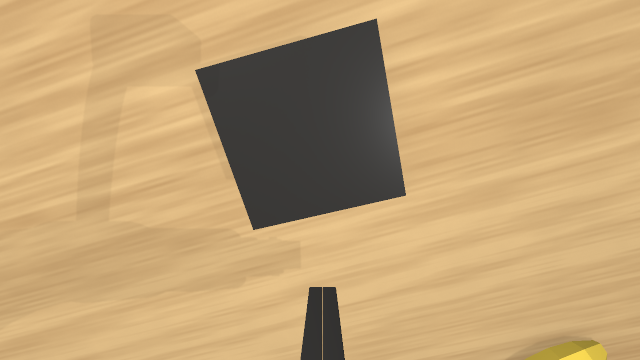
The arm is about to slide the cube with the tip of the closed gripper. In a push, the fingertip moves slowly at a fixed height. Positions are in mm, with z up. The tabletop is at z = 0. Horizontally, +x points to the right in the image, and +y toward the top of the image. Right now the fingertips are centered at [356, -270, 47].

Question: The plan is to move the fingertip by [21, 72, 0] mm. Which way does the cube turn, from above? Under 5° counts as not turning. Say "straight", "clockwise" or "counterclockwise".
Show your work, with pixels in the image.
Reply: The push goes from [322, 303] to [371, 170].
In the image, it goes mostly up.
The center of mass is at [311, 126]. Projected to the push's height, it's at [309, 131].
The push's line passes right of the center of mass.
Pushing up, right of the center of mass, turns it counterclockwise.
Answer: counterclockwise

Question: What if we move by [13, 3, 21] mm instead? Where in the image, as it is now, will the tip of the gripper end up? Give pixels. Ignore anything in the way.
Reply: [351, 333]
